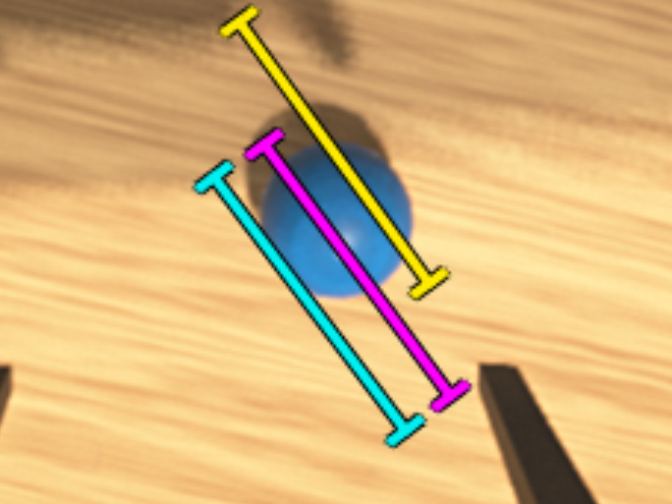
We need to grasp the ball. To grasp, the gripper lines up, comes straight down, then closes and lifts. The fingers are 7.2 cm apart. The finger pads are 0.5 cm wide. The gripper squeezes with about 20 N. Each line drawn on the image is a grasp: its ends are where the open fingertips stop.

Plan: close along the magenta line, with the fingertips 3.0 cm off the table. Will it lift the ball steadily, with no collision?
No
